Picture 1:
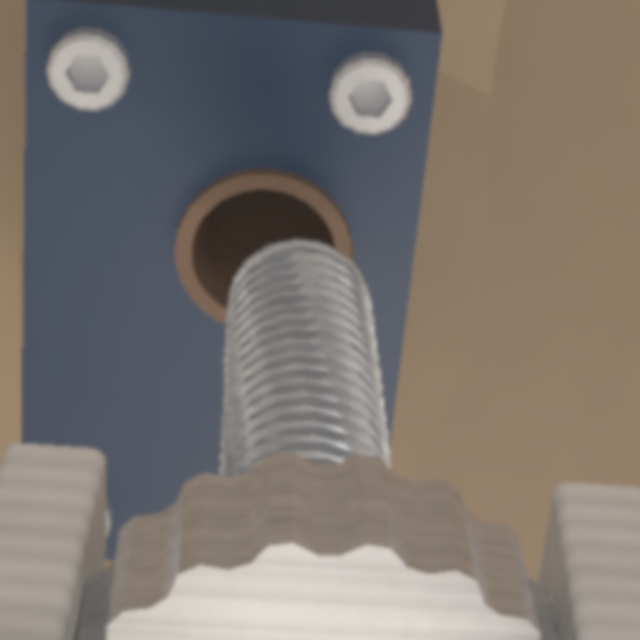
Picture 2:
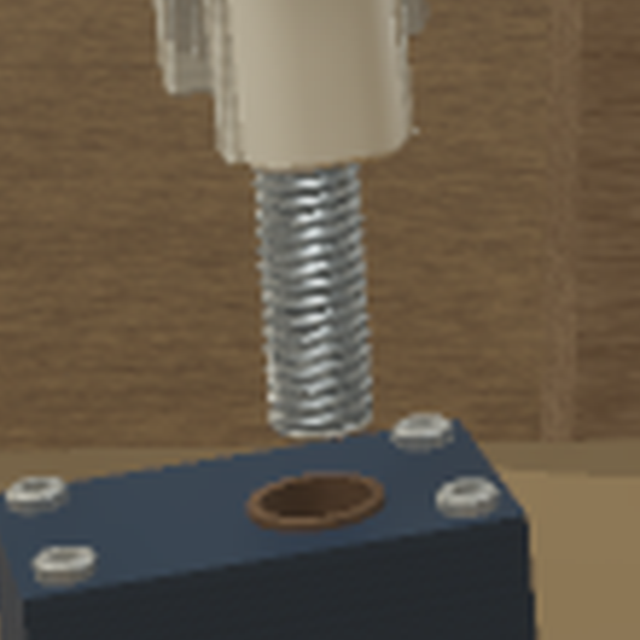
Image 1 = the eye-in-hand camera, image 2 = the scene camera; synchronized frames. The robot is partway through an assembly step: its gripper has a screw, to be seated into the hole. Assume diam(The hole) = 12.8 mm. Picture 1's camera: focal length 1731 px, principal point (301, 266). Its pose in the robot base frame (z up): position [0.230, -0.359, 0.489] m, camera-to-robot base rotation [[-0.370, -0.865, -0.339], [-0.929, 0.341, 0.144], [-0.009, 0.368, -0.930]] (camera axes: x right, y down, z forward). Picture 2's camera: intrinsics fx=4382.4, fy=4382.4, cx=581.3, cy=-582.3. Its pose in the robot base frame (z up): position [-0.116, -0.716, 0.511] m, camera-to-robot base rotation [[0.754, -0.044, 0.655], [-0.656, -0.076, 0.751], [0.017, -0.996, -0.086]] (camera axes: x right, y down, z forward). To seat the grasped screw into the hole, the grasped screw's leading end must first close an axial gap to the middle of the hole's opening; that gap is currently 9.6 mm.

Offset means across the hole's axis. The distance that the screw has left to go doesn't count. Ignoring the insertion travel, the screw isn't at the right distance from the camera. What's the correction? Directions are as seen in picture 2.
Move it farther from the camera.
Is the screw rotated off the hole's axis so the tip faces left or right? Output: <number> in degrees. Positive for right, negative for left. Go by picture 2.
-1
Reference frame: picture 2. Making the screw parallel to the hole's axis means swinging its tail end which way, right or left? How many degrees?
Left, 1°
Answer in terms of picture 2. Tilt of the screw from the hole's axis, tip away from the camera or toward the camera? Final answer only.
Away
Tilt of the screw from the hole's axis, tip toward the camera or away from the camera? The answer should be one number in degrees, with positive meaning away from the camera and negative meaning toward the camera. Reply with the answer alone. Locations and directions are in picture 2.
+2
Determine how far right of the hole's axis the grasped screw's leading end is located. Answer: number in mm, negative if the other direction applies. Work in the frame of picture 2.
+1
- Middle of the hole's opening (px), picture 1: (263, 255)
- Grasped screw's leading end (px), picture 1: (298, 301)
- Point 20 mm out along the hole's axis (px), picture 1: (254, 371)
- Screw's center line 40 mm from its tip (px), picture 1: (310, 598)
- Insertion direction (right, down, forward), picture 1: [0.02, -0.46, 0.89]
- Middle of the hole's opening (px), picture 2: (315, 497)
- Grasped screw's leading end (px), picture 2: (322, 422)
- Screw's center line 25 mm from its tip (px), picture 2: (308, 208)
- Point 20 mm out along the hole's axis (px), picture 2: (300, 326)
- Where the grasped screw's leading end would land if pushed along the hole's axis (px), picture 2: (329, 505)
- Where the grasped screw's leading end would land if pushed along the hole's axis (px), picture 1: (300, 249)
